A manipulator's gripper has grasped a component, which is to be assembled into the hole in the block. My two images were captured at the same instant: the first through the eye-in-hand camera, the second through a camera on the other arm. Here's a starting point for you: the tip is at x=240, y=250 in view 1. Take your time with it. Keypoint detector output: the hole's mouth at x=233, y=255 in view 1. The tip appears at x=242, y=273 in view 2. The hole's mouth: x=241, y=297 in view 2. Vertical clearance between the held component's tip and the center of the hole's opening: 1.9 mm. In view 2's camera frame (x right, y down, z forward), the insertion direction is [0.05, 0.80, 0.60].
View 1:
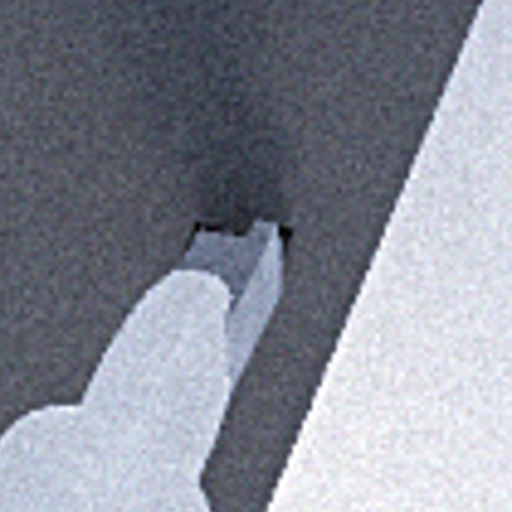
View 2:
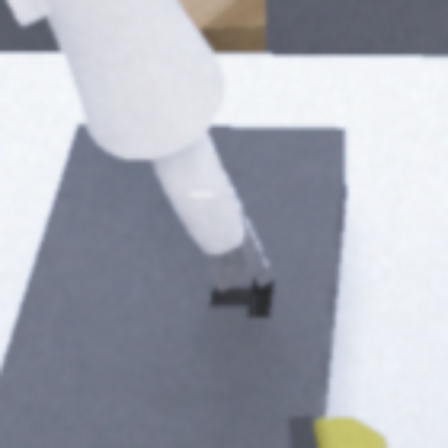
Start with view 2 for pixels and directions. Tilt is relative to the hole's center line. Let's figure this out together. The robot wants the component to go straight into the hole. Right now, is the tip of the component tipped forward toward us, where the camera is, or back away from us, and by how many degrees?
Back away from us, 11 degrees.
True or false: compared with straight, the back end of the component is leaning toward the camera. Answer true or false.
true
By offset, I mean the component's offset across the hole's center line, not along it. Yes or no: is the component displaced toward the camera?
No
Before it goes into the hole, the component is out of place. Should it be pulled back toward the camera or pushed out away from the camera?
Pulled back
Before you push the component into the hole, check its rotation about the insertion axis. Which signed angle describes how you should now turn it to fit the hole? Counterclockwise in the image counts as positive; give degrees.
-20°
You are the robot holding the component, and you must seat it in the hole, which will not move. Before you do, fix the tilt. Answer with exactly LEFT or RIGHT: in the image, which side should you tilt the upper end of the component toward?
RIGHT
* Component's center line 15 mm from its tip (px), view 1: x=165, y=391
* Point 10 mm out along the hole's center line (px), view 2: x=236, y=218
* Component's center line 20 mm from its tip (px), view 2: x=177, y=143
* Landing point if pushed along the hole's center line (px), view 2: x=243, y=288
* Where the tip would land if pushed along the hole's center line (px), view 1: x=240, y=236
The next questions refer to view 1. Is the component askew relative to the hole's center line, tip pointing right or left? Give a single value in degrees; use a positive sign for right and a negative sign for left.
17
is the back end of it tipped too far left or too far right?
left
